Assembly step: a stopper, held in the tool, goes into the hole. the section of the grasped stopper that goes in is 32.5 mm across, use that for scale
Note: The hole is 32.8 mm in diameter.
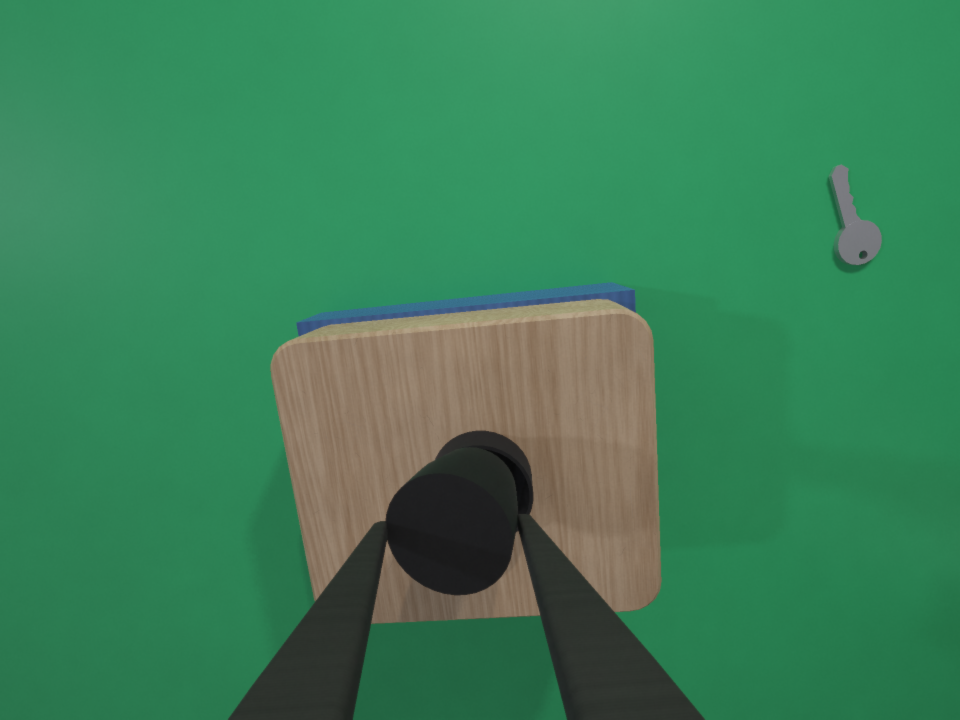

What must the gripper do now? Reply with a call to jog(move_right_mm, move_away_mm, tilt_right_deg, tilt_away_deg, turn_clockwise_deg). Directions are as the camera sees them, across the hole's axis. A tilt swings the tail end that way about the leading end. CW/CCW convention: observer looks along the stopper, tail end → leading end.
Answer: jog(2.0, 6.2, 10, -1, 0)

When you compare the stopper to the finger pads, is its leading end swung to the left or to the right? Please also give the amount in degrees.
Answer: 17.4° right

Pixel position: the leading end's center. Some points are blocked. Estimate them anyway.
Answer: [473, 487]

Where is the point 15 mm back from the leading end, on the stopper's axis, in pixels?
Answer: [460, 510]

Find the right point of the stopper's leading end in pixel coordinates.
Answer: [515, 497]

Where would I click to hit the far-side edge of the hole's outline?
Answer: [472, 540]

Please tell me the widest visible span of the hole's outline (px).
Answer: 100

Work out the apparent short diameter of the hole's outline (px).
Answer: 92

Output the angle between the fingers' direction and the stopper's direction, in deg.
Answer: 17.4

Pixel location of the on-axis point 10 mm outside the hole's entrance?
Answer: [477, 511]

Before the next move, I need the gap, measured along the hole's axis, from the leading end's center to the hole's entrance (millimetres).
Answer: 6.9

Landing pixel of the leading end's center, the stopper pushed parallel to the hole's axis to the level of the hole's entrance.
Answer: [475, 477]

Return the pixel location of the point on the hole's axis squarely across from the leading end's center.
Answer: [477, 506]

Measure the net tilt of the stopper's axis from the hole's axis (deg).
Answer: 10.2
